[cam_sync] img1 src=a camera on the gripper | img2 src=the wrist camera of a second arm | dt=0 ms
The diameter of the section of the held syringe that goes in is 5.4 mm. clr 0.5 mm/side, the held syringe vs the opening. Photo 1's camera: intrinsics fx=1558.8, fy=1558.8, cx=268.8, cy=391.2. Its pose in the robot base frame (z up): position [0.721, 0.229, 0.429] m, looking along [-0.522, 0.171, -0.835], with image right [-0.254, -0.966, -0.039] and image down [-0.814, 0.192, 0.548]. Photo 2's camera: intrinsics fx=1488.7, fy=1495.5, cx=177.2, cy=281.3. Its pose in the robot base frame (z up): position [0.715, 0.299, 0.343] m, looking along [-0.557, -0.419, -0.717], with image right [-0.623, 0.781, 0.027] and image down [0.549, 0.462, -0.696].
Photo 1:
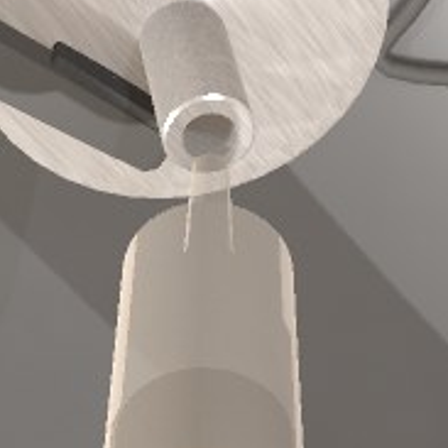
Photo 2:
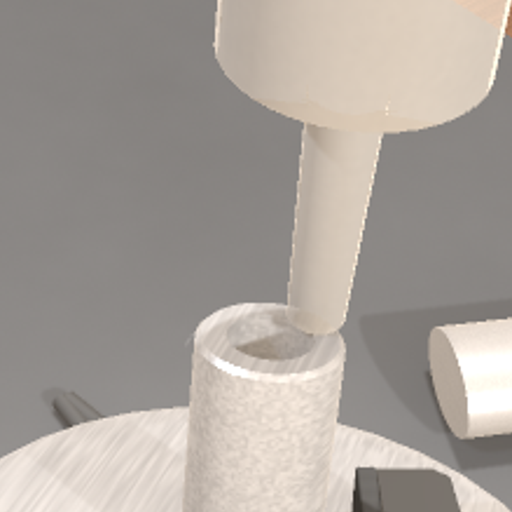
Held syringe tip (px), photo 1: (210, 169)
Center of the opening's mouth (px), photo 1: (209, 136)
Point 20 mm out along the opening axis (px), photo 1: (239, 246)
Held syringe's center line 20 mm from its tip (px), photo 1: (208, 262)
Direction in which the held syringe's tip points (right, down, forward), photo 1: [-0.02, -0.61, 0.80]
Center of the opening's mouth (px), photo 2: (270, 337)
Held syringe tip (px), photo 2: (315, 314)
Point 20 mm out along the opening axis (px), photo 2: (297, 74)
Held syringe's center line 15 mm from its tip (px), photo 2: (340, 148)
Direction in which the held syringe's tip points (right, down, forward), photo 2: [-0.05, 0.76, 0.65]
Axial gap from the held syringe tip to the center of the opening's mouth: 0.6 mm
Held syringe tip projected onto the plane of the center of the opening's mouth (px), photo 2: (315, 321)
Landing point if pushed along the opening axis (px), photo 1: (209, 166)

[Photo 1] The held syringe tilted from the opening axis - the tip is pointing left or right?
Right

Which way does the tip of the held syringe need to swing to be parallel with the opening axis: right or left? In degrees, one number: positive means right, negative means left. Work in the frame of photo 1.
-8

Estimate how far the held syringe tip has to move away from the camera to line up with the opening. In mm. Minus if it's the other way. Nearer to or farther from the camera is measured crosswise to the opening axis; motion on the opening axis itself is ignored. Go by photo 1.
-4.2

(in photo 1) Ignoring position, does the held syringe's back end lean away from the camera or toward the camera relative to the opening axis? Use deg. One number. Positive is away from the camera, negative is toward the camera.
-10
